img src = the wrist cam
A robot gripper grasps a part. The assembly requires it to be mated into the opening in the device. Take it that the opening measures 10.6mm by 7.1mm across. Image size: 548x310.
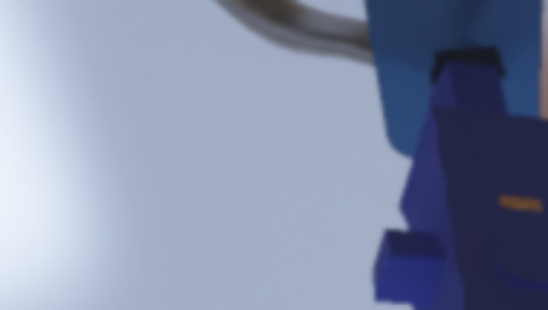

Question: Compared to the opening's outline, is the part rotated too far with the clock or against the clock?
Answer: with

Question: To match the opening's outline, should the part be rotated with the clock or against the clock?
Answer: against

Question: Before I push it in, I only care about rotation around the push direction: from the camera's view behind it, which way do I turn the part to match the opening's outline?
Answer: Counterclockwise

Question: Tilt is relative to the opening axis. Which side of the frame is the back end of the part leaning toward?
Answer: Right

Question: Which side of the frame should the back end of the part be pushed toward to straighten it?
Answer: Left

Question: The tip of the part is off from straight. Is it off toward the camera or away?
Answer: away
